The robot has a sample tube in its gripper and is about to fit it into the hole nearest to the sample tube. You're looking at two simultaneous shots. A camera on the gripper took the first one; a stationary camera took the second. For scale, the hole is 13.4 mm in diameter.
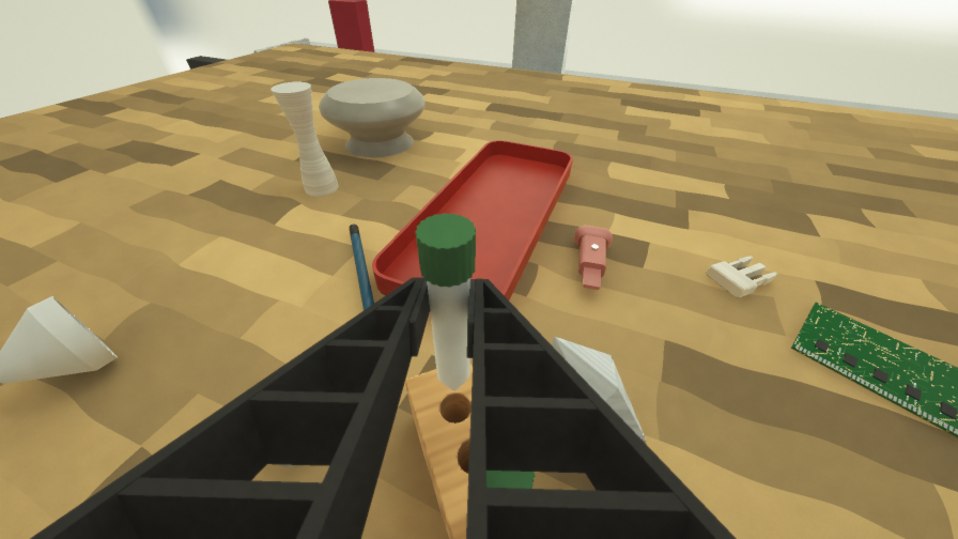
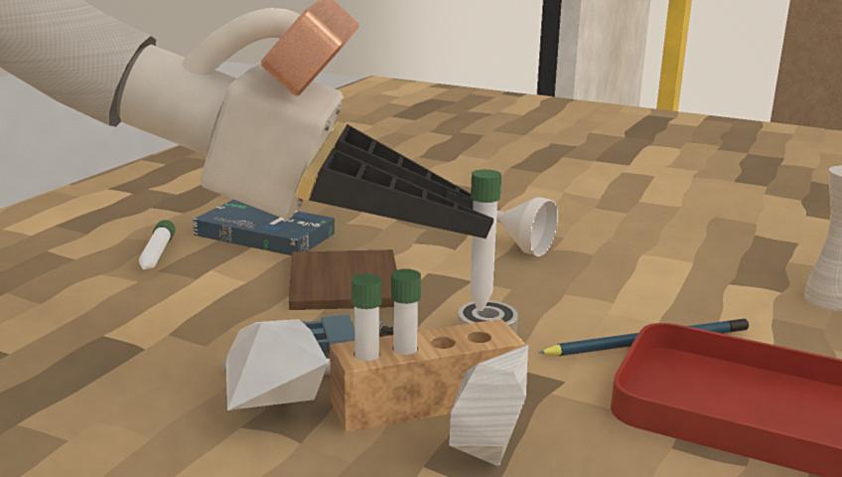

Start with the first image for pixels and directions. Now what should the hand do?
It's lined up and straight, so push it straight in.
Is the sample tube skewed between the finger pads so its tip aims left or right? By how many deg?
0°
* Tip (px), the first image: (454, 387)
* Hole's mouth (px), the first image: (455, 407)
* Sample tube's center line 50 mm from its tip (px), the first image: (449, 302)
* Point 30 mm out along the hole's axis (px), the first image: (453, 368)
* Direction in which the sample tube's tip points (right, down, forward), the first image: [-0.01, 0.74, 0.67]
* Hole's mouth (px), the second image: (479, 336)
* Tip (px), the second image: (480, 309)
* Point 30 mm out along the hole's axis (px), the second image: (481, 287)
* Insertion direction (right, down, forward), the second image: [-0.02, 0.93, 0.37]
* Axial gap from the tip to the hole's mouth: 16.6 mm
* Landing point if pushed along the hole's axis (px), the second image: (479, 336)
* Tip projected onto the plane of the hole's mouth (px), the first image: (455, 407)
